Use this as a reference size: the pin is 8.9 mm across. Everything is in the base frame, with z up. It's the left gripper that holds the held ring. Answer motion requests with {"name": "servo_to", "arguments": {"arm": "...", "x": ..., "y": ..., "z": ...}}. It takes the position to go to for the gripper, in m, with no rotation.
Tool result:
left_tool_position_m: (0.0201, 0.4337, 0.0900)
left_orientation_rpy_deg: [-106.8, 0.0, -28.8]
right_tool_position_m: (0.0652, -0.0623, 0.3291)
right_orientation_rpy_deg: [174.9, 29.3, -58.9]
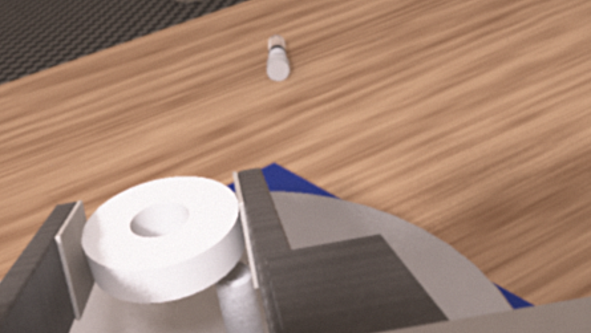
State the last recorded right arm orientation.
[174.9, 29.3, -58.9]
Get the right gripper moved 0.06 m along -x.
{"name": "servo_to", "arguments": {"arm": "right", "x": 0.0052, "y": -0.0623, "z": 0.3291}}
